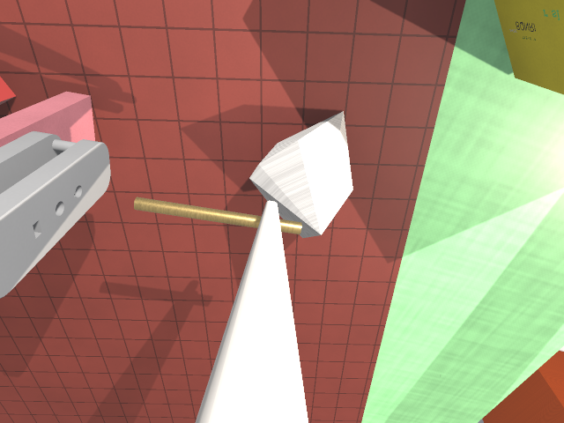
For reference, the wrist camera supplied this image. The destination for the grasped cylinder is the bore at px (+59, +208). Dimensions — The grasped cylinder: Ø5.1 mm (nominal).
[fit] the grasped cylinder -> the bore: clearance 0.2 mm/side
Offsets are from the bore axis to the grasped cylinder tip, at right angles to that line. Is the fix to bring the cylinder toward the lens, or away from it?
Toward the lens, 9.5 mm.

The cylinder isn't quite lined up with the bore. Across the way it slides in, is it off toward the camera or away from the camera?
away

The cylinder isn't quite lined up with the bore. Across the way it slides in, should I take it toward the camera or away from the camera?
toward

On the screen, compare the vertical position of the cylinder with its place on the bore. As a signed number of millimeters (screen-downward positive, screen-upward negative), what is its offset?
-6.3 mm

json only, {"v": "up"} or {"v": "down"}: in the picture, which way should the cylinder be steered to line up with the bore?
{"v": "down"}
